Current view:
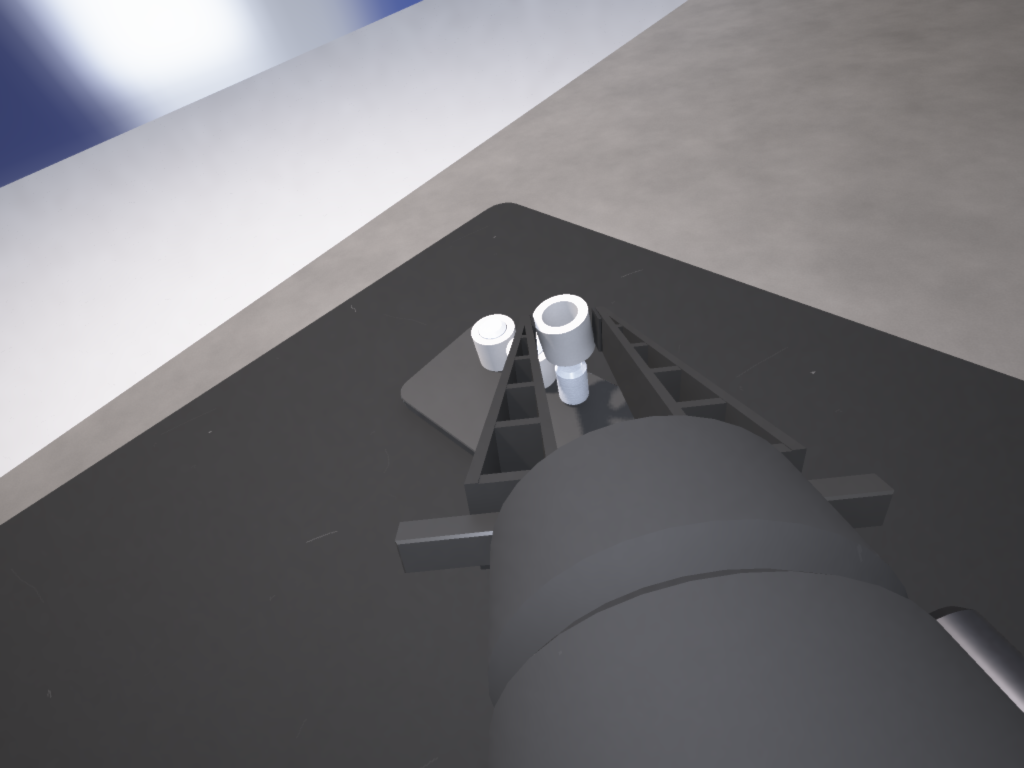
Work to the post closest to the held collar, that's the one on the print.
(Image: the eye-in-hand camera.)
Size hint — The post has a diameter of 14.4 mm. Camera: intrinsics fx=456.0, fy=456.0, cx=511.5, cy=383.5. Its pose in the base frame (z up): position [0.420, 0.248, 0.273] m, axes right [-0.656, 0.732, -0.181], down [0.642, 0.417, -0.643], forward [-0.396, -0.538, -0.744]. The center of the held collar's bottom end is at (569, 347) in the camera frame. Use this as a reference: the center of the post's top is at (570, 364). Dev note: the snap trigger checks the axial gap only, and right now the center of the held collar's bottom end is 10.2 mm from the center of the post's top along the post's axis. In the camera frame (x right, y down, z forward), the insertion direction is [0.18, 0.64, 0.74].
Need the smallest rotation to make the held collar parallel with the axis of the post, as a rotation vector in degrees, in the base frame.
[-4, -5, 0]
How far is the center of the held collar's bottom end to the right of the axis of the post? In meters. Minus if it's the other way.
0.000
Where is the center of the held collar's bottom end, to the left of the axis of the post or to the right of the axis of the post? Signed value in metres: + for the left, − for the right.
0.000
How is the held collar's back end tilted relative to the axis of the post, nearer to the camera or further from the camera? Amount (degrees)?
nearer, 1°
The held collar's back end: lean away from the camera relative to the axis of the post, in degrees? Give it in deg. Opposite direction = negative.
-1
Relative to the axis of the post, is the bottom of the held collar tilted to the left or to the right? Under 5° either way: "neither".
right
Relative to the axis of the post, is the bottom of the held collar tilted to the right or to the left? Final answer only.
right
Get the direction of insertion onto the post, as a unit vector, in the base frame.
[0.00, 0.00, -1.00]
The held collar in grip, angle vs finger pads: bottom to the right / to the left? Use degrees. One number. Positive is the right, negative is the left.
11
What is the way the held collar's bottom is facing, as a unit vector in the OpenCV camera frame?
[0.29, 0.61, 0.74]
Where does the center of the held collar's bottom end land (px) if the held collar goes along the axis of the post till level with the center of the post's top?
(571, 363)
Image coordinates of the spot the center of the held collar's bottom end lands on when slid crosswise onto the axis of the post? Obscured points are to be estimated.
(568, 348)
